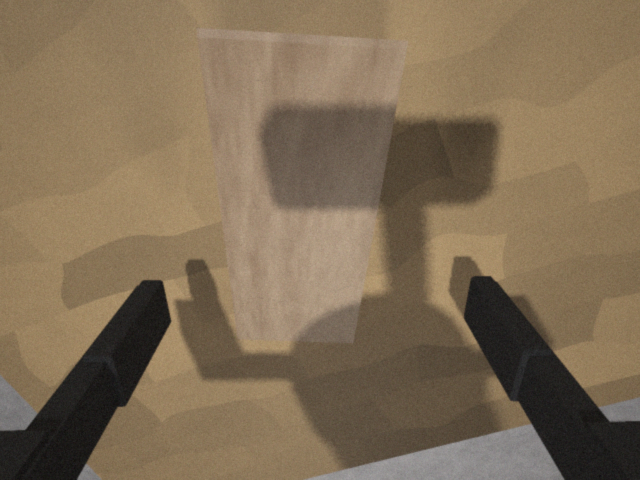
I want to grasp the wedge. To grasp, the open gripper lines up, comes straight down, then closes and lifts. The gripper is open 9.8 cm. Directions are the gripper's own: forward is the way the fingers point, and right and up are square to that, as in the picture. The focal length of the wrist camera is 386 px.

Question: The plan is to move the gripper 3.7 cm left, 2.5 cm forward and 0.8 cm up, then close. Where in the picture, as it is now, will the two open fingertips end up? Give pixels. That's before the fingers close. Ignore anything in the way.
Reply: [89, 247] and [348, 244]

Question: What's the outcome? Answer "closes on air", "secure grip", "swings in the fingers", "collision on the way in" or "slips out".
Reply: collision on the way in
